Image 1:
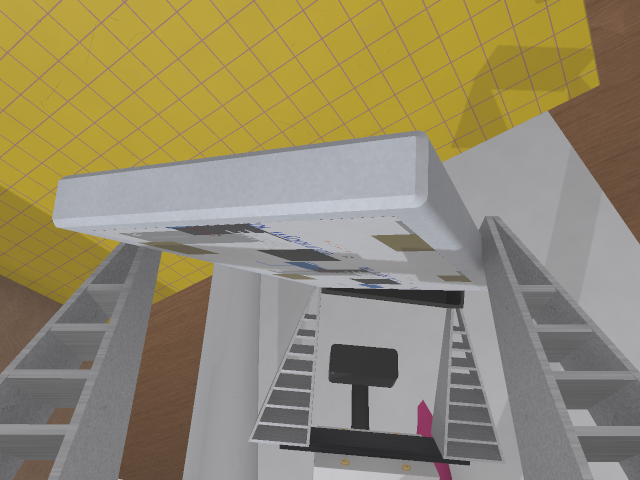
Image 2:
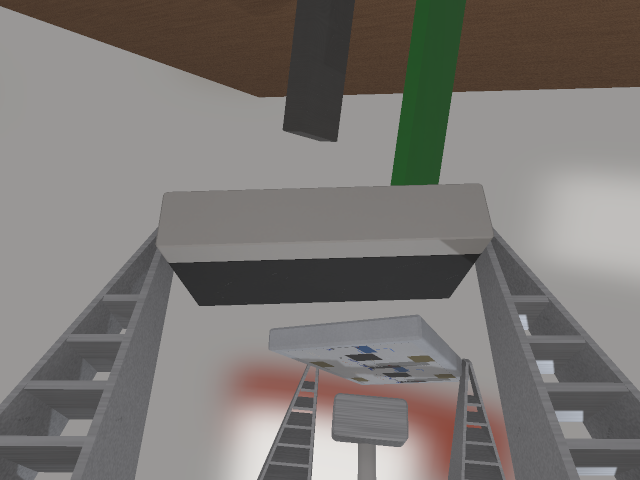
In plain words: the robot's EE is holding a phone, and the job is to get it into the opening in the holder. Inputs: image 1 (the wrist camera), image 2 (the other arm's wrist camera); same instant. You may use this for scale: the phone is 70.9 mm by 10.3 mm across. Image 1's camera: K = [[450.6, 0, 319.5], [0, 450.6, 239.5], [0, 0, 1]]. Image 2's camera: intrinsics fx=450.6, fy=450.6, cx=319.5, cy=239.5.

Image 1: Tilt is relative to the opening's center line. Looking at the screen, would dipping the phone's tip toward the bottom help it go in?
No

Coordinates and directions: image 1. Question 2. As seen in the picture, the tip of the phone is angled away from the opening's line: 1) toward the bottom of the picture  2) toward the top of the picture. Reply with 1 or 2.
1

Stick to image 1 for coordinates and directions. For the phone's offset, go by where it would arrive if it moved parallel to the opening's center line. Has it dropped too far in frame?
No

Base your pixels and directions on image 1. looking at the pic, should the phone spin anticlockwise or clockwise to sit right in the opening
clockwise

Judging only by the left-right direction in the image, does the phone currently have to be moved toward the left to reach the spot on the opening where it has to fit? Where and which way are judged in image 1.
No

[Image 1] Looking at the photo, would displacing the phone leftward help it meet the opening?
No

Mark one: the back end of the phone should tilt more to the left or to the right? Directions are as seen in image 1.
right

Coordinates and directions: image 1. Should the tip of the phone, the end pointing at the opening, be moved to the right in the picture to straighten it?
No

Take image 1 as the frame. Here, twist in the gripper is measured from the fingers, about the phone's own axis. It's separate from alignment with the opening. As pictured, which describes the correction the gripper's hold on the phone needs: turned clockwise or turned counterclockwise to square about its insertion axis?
It needs to be turned counterclockwise.

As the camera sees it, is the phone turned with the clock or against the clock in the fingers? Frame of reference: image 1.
with
